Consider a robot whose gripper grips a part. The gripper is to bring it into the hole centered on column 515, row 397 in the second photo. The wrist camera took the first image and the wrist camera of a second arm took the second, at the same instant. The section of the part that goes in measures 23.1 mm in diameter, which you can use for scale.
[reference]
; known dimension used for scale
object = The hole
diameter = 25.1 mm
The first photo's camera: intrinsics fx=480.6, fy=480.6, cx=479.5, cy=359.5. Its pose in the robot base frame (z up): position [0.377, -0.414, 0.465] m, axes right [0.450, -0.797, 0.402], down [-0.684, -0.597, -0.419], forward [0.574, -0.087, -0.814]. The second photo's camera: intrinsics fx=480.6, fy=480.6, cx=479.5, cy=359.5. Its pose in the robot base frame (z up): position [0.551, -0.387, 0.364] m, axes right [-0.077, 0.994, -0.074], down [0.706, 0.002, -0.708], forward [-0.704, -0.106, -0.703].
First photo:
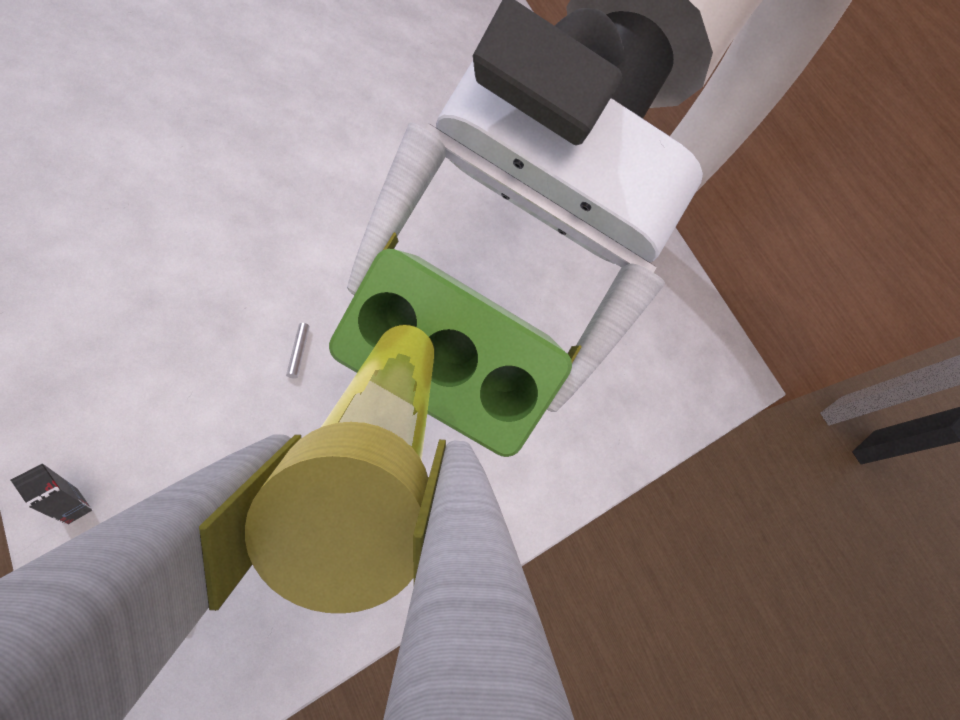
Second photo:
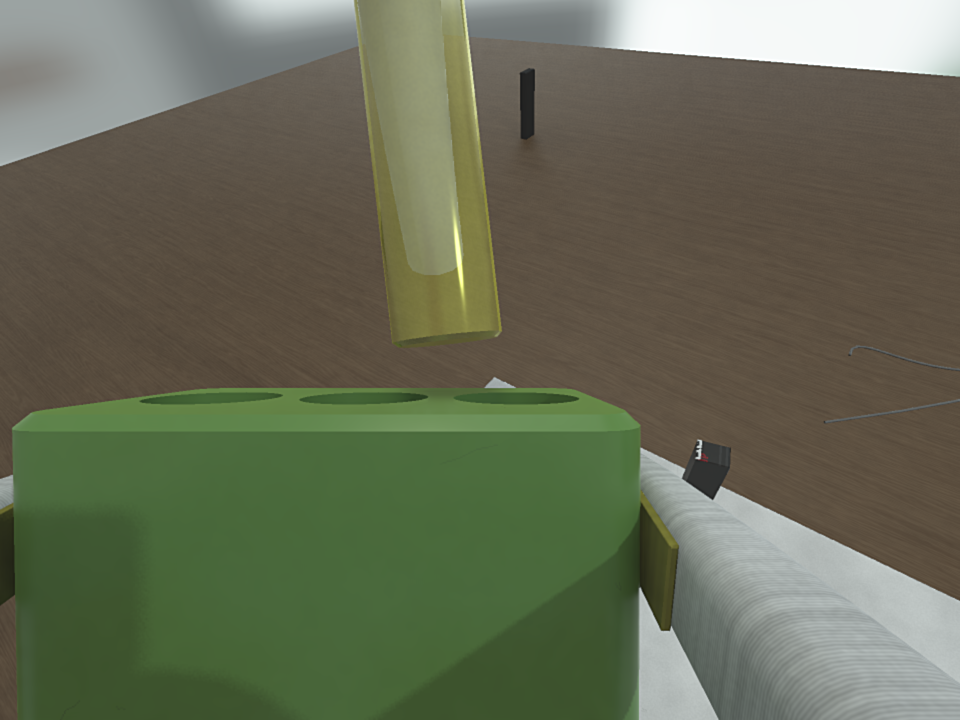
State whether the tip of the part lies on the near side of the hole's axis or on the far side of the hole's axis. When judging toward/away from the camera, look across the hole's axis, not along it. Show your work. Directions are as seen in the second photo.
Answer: The second photo: leading end at (448, 342), hole at (515, 397)
The first photo: leading end at (405, 352), hole at (387, 322)
Let g be the gap along the axis, d the offset away from the second photo's camera, and s the offset to the right in the second photo
s ≈ -13.9 mm
In the second photo it looks 11.5 mm out along the axis: 1.0 g + 0.1 d + 0.01 s = 11.5
In the first photo it looks -1.3 mm out along the axis: 0.23 g + 0.8 d + 0.56 s = -1.3
Solving: g = 11.1 mm, d = 4.9 mm
So: far side

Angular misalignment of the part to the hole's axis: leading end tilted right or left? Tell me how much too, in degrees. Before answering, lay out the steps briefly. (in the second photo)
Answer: Leading end at (448, 342)
50 mm back along its center line: (421, 107)
If it were straight, that would be at (447, 102)
The difference has a component of 26.8 px left
At about 4.76 px/mm, that's 26.8 / 4.76 = 5.6 mm
Its rear end leans asin(5.6 / 50) = 6° that way, so its leading end points right
So: right, 6 deg

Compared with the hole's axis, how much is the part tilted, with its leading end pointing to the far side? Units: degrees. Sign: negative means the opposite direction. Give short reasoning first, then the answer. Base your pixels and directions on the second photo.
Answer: Leading end at (448, 342)
50 mm back along its center line: (421, 107)
If it were straight, that would be at (447, 102)
The difference has a component of 2.5 px to the far side
At about 2.48 px/mm, that's 2.5 / 2.48 = 1.0 mm
Its rear end leans asin(1.0 / 50) = 1° that way, so its leading end points to the near side
So: -1
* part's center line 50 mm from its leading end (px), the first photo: (391, 391)
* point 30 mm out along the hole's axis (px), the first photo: (369, 329)
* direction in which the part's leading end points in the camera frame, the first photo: [-0.06, -0.25, 0.97]
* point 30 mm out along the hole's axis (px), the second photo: (515, 247)
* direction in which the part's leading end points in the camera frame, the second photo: [0.11, 0.99, 0.00]
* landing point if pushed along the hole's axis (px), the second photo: (448, 395)
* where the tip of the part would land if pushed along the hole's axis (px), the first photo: (410, 348)
